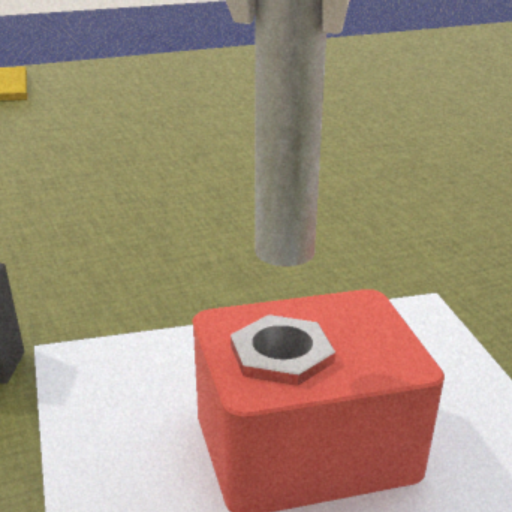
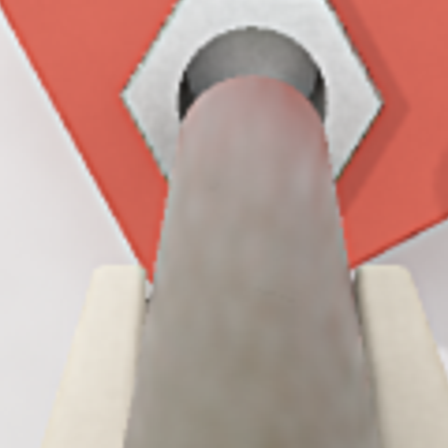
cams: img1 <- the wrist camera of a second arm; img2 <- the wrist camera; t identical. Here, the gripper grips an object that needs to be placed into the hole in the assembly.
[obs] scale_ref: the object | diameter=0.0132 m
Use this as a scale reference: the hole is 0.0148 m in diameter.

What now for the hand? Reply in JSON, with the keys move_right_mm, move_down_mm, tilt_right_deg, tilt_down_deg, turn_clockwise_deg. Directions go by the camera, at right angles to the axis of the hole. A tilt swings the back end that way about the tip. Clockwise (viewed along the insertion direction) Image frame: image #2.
{"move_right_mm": 0.1, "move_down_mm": -0.1, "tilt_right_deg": 0, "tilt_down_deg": -1, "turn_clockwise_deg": 0}
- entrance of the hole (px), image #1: [282, 342]
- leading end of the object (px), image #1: [285, 251]
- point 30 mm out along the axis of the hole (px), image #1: [286, 227]
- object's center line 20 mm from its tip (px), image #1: [287, 164]
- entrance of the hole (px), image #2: [252, 101]
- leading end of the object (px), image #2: [252, 150]
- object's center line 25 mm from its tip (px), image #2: [252, 218]
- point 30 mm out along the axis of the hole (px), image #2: [253, 162]
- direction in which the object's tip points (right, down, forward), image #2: [0.03, -0.04, 1.00]
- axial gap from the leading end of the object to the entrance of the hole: 24.2 mm
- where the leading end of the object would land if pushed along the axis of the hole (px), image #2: [251, 102]
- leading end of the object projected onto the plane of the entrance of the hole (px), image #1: [282, 342]
